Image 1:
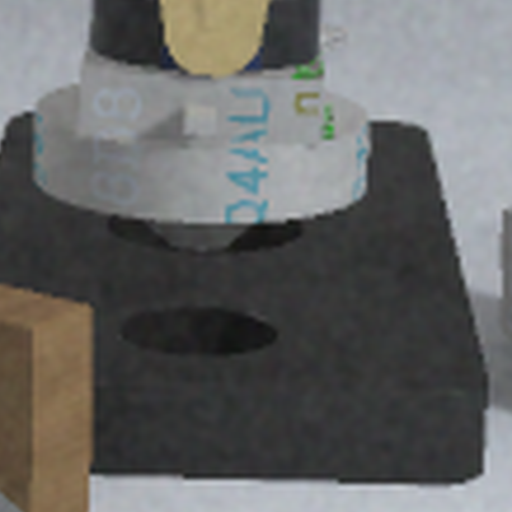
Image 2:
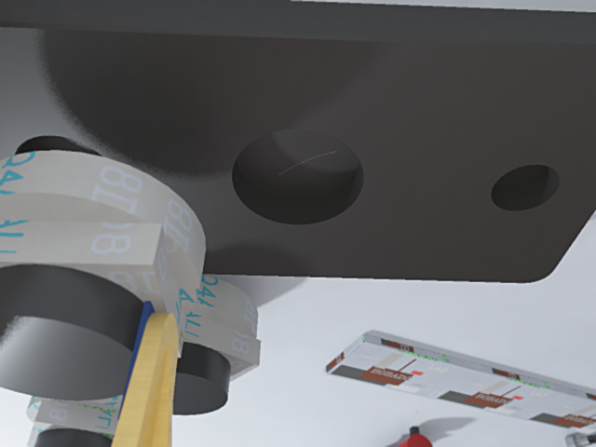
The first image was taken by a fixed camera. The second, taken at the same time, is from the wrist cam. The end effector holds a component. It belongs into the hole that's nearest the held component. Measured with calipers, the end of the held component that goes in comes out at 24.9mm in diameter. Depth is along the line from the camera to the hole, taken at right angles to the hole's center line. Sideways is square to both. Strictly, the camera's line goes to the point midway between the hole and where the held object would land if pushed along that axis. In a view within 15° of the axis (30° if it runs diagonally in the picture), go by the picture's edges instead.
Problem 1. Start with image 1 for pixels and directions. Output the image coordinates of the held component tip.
(197, 242)
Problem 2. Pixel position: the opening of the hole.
(199, 330)
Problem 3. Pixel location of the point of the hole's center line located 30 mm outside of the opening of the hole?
(203, 163)
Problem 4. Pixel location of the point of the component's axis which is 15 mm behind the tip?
(200, 160)
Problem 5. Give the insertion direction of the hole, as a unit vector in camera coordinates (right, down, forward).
[-0.03, 0.95, 0.30]
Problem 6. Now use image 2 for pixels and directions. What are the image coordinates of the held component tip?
(103, 203)
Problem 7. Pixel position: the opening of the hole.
(66, 173)
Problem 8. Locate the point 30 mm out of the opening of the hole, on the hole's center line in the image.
(29, 255)
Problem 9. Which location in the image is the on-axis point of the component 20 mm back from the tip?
(84, 262)
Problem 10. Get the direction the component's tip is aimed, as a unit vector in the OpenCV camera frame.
[0.00, -0.76, 0.66]
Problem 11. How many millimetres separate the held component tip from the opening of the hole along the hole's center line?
12.0 mm
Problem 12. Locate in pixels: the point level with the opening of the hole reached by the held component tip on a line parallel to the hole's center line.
(114, 173)
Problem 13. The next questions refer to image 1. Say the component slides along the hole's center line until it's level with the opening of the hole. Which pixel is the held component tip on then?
(196, 306)
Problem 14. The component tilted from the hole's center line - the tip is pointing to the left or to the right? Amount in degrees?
0.4 deg left
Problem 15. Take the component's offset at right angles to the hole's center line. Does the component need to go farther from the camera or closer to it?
Closer to the camera, by 14.0 mm.
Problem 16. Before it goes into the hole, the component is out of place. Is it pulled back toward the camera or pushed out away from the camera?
Pushed out
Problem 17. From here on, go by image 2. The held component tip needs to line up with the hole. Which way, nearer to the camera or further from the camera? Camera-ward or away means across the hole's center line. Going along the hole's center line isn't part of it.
Further
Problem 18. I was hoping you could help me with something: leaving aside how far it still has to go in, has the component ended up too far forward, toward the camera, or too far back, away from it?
forward
